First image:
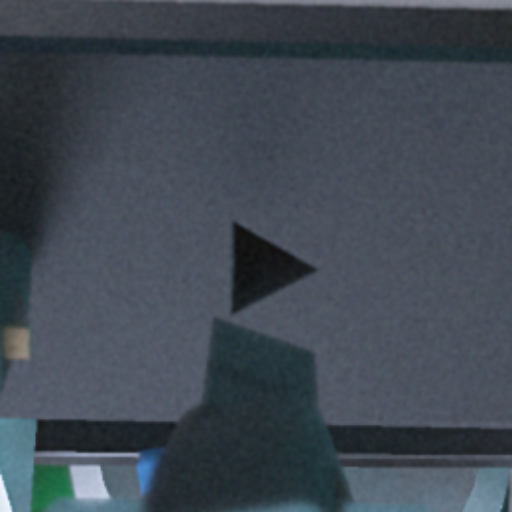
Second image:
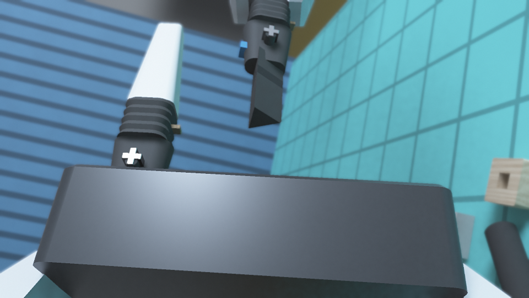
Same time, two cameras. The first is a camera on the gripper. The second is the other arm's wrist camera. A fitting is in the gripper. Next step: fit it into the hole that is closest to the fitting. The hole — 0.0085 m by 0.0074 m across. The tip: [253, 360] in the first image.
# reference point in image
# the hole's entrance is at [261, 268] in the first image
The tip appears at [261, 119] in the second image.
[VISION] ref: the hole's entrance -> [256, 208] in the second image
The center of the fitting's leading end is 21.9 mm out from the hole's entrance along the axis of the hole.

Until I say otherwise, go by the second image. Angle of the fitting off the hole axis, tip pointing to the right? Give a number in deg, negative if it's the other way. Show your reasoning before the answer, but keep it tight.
Tip at [261, 119]
30 mm back along its center line: [267, 31]
If it were straight, that would be at [269, 23]
The difference has a component of 1.1 px to the left
At about 3.9 px/mm, that's 1.1 / 3.9 = 0.3 mm
Its rear end leans asin(0.3 / 30) = 1° that way, so its tip points to the right
Final answer: 1
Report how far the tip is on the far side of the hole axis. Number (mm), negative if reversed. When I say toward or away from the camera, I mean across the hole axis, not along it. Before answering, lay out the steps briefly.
The second image: tip at [261, 119], hole at [256, 208]
The first image: tip at [253, 360], hole at [261, 268]
Let g be the gap along the axis, d the offset away from the second image's camera, and s the offset to the right in the second image
s ≈ -0.5 mm
In the second image it looks 19.6 mm out along the axis: 0.91 g - 0.42 d = 19.6
In the first image it looks 6.9 mm out along the axis: 0.34 g - 0.94 d - 0.03 s = 6.9
Solving: g = 21.8 mm, d = 0.6 mm
Final answer: 0.6
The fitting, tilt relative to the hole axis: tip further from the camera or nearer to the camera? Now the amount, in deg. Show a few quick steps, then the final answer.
Tip at [261, 119]
30 mm back along its center line: [267, 31]
If it were straight, that would be at [269, 23]
The difference has a component of 7.2 px further from the camera
At about 2.9 px/mm, that's 7.2 / 2.9 = 2.5 mm
Its rear end leans asin(2.5 / 30) = 5° that way, so its tip points nearer to the camera
Final answer: nearer, 5 deg
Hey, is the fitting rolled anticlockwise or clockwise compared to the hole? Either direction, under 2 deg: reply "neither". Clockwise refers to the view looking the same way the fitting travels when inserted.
anticlockwise
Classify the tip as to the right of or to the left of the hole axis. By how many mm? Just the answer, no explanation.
left, 0.5 mm
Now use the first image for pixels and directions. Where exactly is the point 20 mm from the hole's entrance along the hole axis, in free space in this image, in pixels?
[260, 358]
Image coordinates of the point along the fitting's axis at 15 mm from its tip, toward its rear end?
[250, 432]
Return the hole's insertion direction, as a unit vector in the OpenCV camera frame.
[-0.01, -0.26, 0.97]
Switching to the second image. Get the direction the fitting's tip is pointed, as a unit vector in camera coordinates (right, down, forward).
[-0.05, 0.80, -0.60]
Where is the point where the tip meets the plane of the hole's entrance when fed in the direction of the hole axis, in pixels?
[253, 209]
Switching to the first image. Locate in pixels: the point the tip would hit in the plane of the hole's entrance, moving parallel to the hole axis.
[254, 261]
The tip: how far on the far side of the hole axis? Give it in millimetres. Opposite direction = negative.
-0.6
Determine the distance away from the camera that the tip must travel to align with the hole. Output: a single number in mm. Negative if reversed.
0.6
